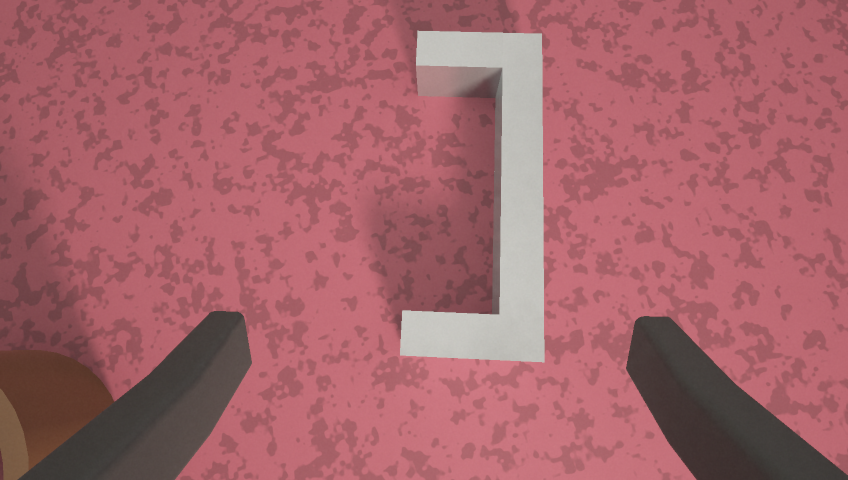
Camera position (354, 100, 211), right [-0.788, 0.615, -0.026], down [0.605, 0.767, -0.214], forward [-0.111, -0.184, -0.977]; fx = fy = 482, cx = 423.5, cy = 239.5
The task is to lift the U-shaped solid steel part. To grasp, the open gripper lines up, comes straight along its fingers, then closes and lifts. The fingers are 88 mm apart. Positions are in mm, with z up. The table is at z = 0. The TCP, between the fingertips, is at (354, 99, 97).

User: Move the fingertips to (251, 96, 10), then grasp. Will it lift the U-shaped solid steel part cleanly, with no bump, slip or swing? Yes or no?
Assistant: No
